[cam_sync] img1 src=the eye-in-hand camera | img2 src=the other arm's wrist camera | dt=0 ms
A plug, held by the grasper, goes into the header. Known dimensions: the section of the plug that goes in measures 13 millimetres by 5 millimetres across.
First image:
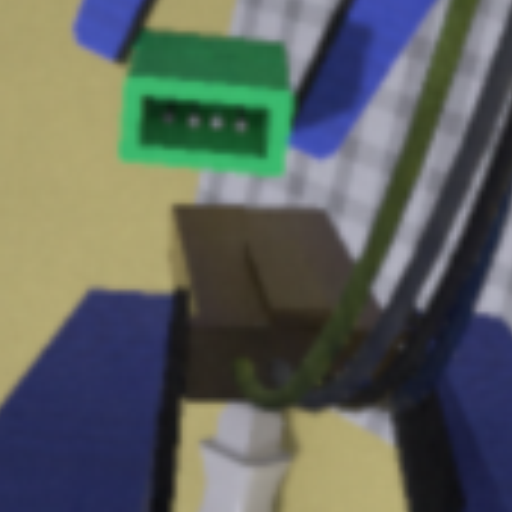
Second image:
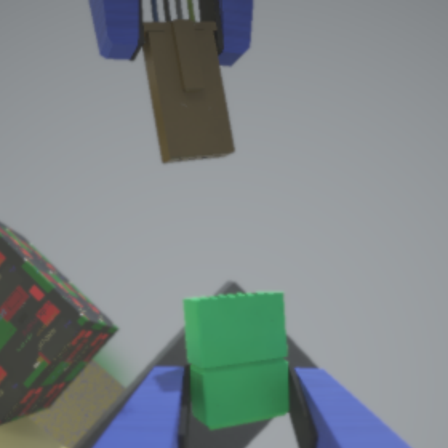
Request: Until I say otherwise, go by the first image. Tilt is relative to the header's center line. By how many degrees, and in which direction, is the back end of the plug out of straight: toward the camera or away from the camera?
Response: 3°, toward the camera

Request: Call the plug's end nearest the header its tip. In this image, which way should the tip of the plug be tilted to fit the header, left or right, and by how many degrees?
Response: Right, 7 degrees

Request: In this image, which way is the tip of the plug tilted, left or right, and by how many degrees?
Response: Left, 7 degrees

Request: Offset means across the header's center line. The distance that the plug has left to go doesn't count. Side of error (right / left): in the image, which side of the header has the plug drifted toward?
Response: Right

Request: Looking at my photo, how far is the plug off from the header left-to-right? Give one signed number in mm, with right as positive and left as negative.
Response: +4.2 mm

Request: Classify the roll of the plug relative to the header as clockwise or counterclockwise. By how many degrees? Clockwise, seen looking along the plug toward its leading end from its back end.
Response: Counterclockwise, 2°

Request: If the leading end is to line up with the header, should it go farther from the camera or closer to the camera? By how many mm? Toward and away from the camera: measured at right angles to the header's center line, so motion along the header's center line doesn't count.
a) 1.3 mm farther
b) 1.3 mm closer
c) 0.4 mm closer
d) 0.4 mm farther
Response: b
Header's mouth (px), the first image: (204, 126)
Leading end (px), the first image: (246, 232)
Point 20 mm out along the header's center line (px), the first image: (199, 190)
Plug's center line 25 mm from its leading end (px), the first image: (290, 348)
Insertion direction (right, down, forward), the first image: [0.02, -0.41, 0.91]
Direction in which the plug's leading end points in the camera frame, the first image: [-0.09, -0.37, 0.92]
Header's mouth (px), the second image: (232, 295)
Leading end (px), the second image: (198, 158)
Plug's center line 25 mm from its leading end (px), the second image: (177, 39)
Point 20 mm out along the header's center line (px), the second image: (224, 190)
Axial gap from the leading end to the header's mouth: 26.6 mm
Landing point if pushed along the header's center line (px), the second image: (209, 297)
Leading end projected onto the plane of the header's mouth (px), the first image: (245, 140)

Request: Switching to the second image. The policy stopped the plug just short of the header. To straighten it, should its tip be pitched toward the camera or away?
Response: Its tip should be pitched toward the camera.

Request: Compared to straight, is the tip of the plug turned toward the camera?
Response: No
